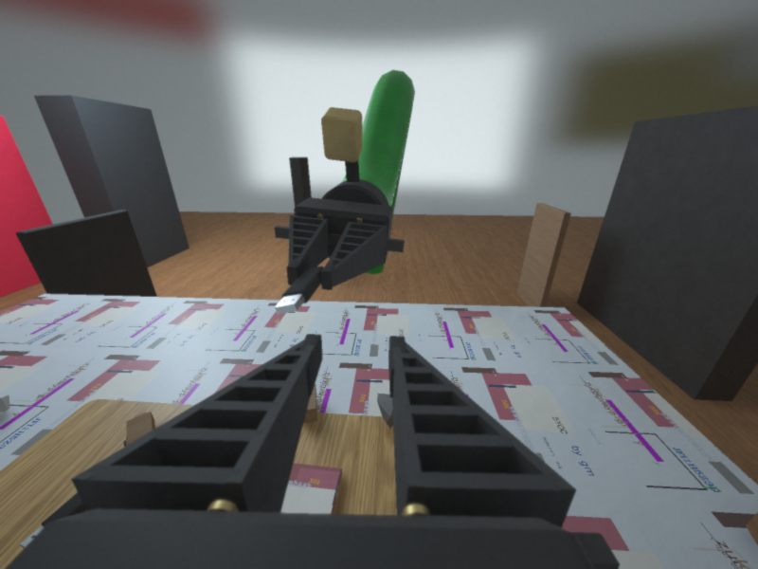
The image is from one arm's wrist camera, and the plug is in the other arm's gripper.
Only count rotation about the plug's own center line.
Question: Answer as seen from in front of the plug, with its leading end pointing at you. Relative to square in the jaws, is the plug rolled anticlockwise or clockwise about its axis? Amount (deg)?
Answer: 18.6 degrees anticlockwise
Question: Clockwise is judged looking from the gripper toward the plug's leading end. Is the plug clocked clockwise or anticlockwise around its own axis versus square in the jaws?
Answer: clockwise
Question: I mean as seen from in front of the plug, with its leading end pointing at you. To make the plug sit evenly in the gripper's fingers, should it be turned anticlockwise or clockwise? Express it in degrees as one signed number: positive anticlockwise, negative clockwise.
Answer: -18.6
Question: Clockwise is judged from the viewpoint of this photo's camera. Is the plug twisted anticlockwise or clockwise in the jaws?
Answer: anticlockwise
